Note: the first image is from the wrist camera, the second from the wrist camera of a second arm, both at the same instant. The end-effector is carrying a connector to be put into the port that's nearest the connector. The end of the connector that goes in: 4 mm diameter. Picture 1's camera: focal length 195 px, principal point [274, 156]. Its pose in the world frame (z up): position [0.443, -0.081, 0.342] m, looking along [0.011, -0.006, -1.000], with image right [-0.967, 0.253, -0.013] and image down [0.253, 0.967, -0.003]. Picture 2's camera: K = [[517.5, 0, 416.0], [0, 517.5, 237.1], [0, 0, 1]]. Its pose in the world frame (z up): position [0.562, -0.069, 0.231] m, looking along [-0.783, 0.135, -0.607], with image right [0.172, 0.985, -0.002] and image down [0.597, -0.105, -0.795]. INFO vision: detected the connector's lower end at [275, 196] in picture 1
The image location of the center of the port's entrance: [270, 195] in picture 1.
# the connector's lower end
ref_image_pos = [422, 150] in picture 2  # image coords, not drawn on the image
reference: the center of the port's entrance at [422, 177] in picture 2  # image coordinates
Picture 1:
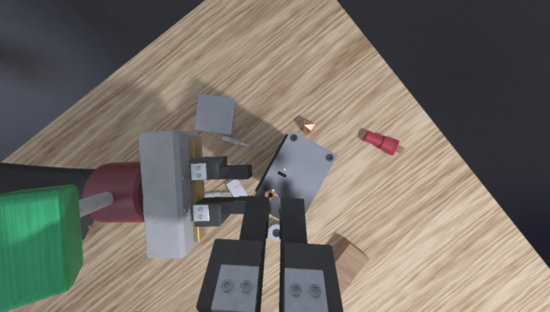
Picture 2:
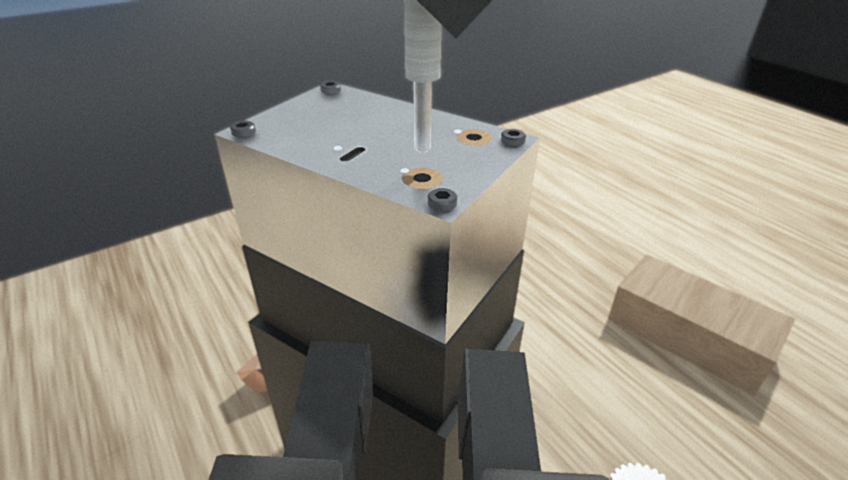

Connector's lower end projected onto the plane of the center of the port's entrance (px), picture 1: [275, 194]
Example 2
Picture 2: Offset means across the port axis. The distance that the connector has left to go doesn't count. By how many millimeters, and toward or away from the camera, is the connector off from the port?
4.5 mm away from the camera.
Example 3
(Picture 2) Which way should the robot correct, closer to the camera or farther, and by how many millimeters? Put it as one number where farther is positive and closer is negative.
-4.5 mm
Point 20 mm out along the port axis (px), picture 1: [269, 200]
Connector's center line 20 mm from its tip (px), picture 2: [422, 66]
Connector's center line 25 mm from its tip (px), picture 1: [275, 202]
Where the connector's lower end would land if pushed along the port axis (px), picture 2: [422, 168]
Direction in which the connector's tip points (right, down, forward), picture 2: [0.00, 0.79, 0.61]
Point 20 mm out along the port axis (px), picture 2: [422, 97]
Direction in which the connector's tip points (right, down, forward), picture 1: [0.01, 0.00, 1.00]
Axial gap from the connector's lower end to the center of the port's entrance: 5.0 mm
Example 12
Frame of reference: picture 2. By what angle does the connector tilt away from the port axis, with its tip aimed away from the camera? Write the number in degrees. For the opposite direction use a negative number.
0
